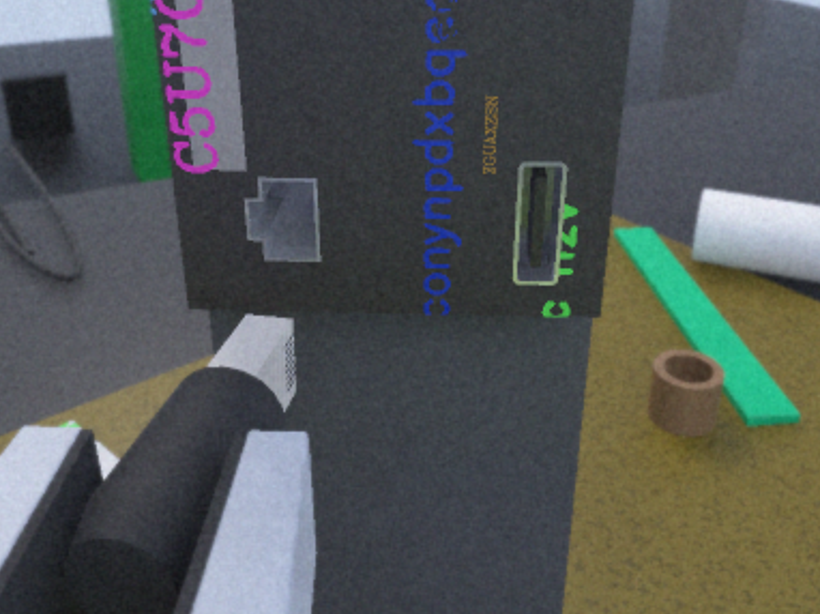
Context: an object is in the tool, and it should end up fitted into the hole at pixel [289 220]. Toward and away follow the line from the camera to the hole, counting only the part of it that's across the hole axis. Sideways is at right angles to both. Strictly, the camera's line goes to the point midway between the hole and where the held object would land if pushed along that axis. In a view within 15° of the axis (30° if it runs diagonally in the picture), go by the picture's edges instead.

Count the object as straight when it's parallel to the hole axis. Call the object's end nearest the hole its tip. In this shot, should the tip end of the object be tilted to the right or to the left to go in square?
It should be tilted to the left.

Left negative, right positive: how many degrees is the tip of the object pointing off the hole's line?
8.8°

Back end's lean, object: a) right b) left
b

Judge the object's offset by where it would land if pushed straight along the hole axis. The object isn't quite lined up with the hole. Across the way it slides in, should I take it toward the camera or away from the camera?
toward
